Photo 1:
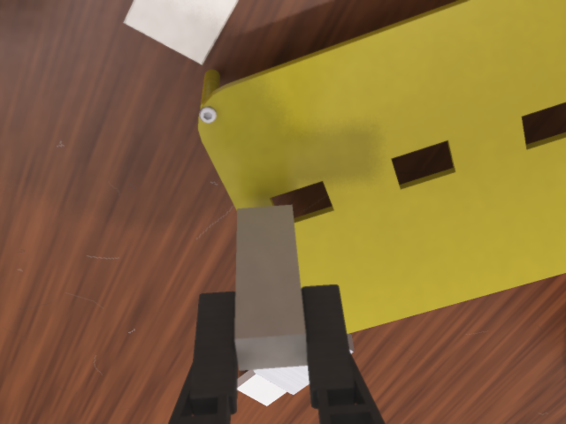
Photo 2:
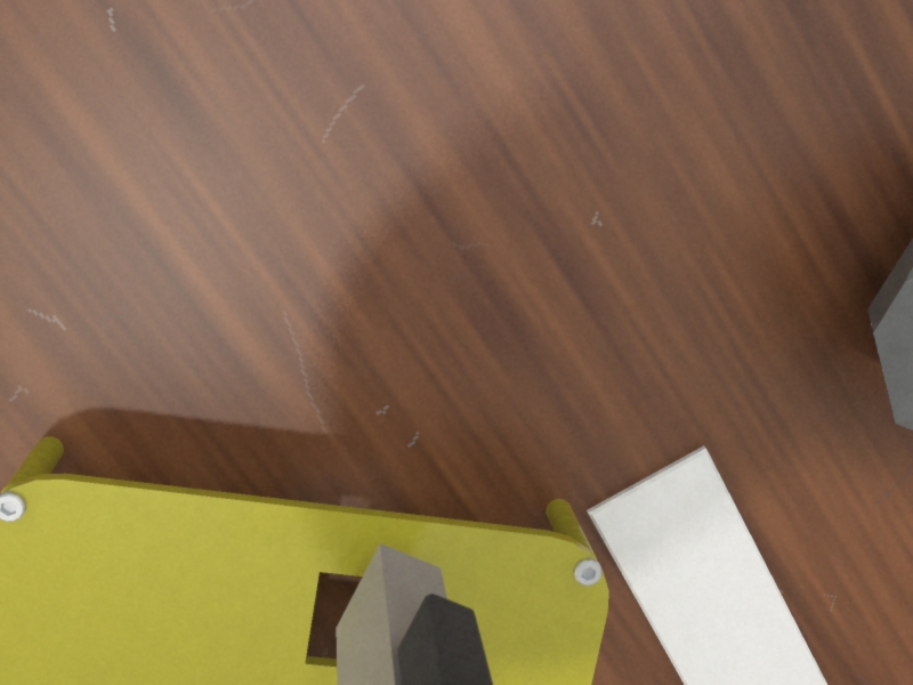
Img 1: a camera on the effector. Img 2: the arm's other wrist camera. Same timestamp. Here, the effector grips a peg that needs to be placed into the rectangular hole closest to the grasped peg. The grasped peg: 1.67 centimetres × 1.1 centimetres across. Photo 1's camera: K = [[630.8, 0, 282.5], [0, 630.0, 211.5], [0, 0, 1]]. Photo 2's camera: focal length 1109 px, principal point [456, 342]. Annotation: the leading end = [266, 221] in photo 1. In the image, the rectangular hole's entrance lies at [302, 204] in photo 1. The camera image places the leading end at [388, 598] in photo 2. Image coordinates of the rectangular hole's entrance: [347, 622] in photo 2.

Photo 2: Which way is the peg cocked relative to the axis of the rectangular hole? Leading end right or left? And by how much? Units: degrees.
0 degrees

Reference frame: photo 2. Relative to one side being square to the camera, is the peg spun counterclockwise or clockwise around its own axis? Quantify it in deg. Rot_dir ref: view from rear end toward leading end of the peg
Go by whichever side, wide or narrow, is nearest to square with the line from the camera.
32 degrees clockwise

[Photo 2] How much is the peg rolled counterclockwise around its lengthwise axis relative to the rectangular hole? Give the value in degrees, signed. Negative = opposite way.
-17

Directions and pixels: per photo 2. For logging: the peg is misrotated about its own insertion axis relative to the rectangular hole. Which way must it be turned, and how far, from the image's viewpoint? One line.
counterclockwise 17 degrees

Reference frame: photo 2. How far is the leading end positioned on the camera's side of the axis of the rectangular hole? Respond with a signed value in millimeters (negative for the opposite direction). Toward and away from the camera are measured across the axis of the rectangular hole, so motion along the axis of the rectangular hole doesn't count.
9.5

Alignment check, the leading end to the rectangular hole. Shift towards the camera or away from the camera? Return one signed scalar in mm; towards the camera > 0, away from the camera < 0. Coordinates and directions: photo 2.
-9.5
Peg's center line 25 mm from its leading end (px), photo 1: [268, 274]
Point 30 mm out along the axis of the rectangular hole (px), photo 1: [309, 265]
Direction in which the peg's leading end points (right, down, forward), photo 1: [-0.05, -0.58, 0.82]
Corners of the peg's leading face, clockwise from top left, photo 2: [380, 543], [440, 568], [396, 651], [336, 627]
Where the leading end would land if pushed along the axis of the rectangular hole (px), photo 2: [385, 569]
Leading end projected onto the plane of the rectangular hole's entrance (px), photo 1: [265, 202]
